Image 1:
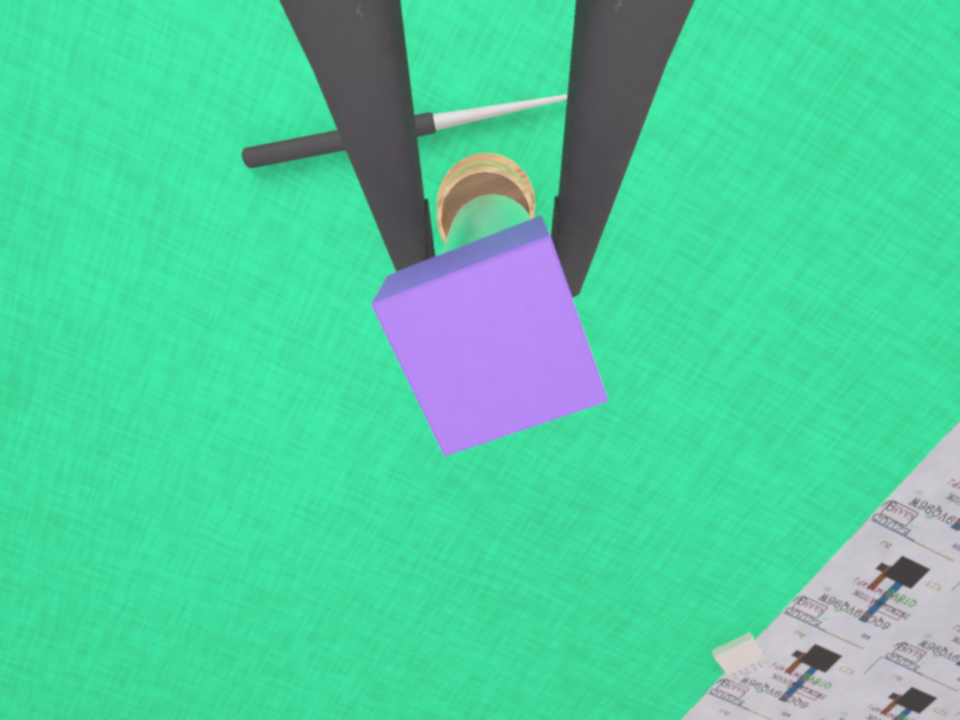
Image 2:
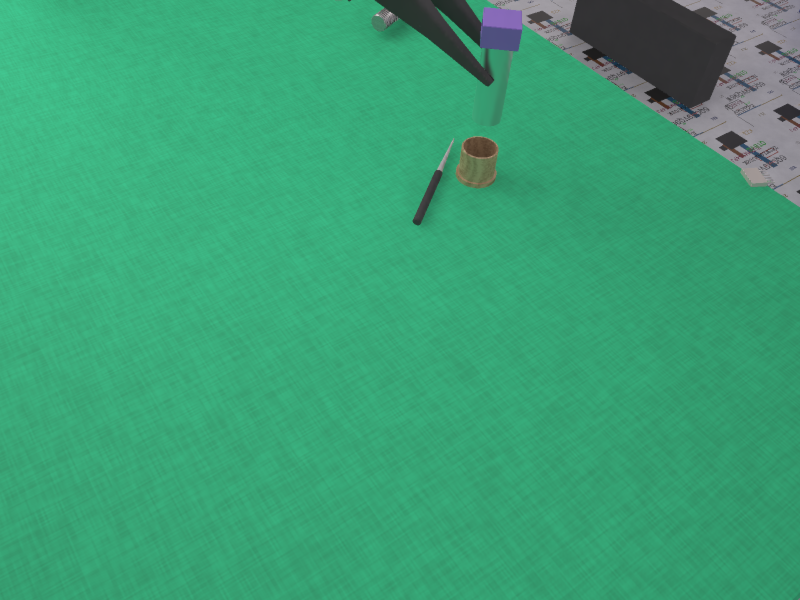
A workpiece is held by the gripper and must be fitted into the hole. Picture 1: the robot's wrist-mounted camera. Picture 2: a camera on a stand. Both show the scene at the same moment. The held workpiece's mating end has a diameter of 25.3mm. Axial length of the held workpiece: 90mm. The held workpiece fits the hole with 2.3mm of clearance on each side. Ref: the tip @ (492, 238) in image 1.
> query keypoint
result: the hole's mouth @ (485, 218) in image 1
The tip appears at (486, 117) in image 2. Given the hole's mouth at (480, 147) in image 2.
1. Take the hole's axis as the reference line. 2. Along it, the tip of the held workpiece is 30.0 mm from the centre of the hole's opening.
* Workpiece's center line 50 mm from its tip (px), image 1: (492, 285)
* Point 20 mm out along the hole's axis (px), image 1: (485, 229)
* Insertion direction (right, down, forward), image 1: [0.01, -0.39, 0.92]
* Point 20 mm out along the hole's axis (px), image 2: (483, 128)
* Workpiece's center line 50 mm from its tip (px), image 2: (495, 65)
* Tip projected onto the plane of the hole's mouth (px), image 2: (481, 146)
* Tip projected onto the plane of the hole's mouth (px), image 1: (491, 219)

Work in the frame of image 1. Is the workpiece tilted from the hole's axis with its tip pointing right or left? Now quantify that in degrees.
0°

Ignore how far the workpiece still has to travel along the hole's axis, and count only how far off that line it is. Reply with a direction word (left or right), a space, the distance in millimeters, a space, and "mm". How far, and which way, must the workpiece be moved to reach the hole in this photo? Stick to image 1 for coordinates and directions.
left 2 mm
